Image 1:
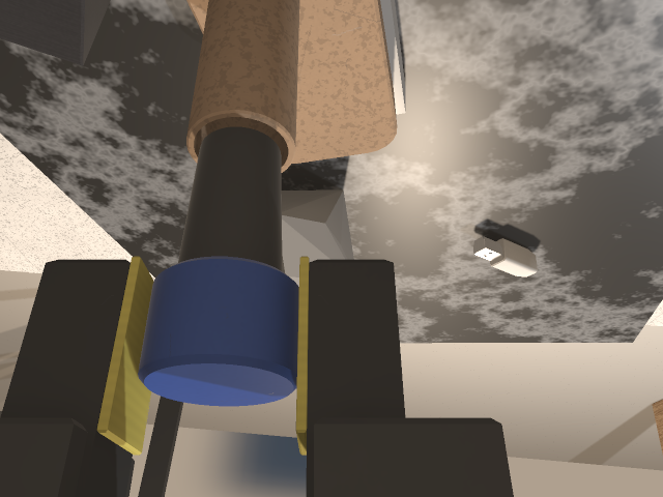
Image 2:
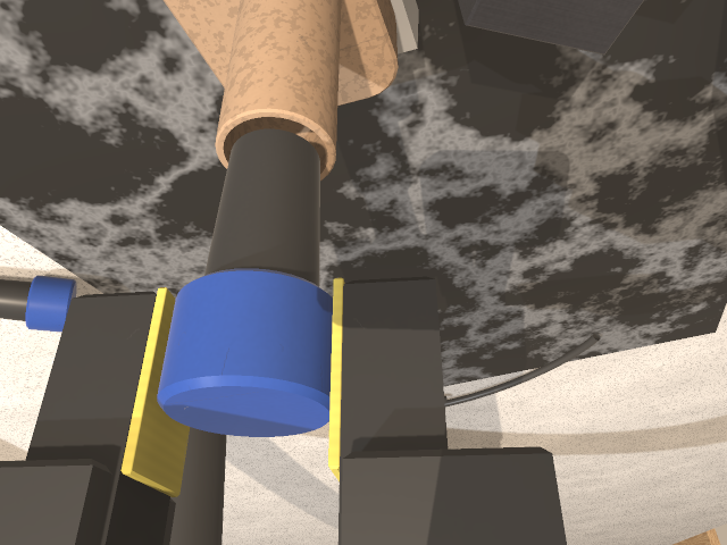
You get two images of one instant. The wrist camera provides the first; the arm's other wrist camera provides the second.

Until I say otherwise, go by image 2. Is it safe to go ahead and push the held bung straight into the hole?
Yes. It's lined up and straight, so guide it straight in.
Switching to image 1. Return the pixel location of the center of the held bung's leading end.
(240, 154)
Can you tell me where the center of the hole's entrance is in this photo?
(241, 150)
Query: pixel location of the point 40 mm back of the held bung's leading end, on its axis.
(223, 350)
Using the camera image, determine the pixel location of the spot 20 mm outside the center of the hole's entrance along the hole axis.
(233, 236)
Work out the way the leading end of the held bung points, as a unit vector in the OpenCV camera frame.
[0.00, -0.86, 0.51]
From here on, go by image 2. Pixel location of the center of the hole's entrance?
(276, 155)
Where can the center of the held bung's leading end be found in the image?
(275, 160)
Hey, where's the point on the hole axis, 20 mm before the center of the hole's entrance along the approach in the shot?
(266, 249)
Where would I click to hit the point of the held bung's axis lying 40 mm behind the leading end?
(252, 374)
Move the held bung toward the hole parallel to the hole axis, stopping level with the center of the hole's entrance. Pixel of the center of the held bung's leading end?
(276, 155)
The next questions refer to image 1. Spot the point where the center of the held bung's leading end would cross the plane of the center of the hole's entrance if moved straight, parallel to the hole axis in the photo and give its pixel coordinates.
(241, 149)
